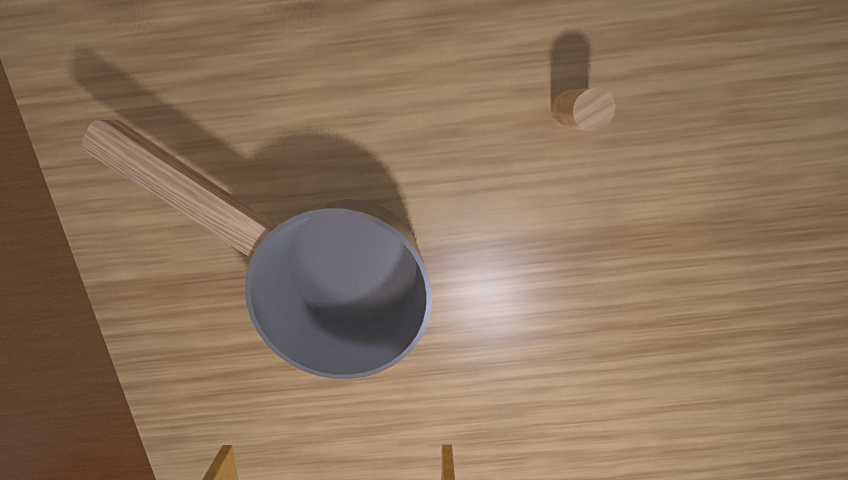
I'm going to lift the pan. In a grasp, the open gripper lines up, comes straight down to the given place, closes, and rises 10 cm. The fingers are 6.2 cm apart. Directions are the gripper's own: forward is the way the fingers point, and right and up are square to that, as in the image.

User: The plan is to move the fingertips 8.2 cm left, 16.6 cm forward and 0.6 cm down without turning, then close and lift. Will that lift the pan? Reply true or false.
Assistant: true

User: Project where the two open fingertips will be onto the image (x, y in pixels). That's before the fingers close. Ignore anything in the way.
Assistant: (218, 279) and (309, 280)

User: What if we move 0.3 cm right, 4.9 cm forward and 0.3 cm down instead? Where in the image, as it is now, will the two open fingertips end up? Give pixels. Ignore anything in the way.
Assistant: (294, 379) and (443, 379)

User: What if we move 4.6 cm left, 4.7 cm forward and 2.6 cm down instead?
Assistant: (182, 431) and (327, 431)

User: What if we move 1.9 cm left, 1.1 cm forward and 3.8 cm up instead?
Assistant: (175, 342) and (379, 342)

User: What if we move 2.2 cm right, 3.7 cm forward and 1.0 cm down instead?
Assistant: (334, 415) and (491, 415)

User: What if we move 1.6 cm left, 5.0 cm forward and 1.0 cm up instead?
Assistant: (245, 351) and (396, 351)
